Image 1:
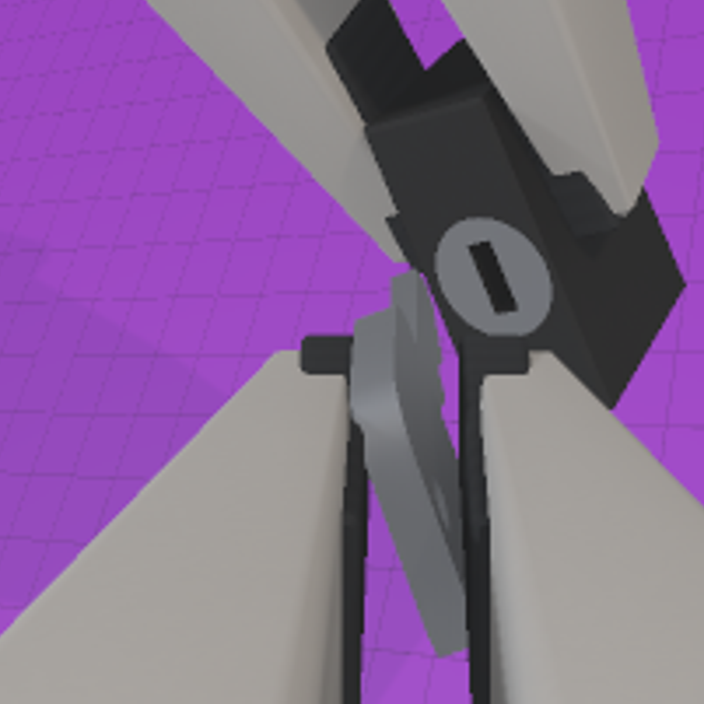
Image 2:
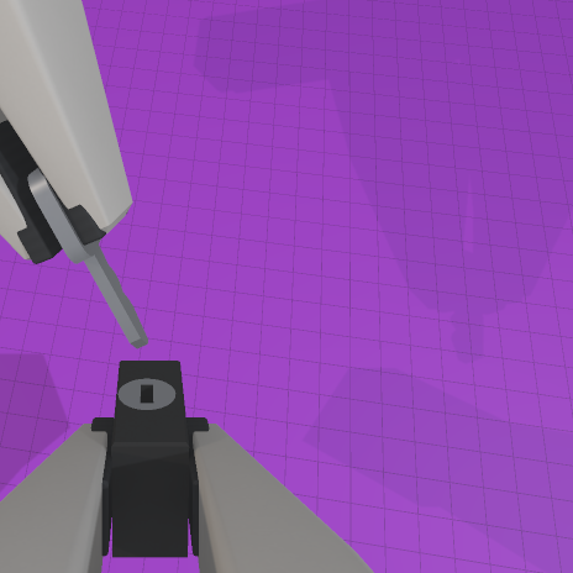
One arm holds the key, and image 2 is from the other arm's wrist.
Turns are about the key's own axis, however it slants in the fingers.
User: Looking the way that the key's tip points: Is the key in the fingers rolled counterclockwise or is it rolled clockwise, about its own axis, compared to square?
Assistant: counterclockwise
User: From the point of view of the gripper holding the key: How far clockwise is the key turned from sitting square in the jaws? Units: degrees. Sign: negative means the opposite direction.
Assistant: -20
